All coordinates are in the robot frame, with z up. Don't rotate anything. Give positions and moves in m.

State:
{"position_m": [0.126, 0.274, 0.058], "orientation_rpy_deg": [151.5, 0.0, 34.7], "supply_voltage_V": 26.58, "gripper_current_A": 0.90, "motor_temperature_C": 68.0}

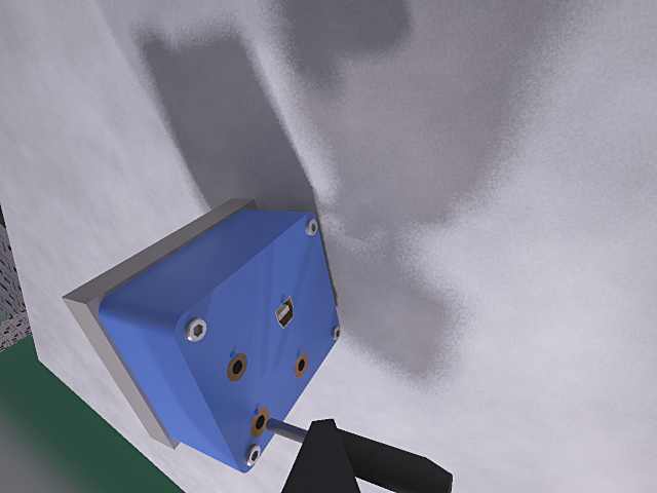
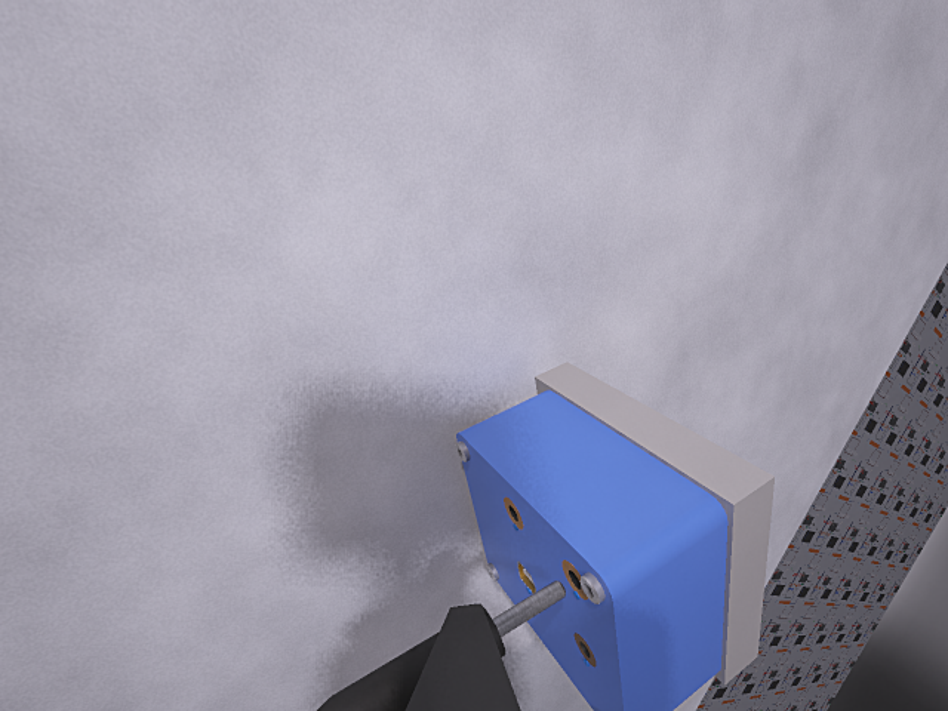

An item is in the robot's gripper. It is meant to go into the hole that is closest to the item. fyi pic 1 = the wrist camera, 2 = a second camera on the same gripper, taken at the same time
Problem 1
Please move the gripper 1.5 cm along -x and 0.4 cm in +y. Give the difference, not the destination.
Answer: [-0.015, 0.004, 0.000]
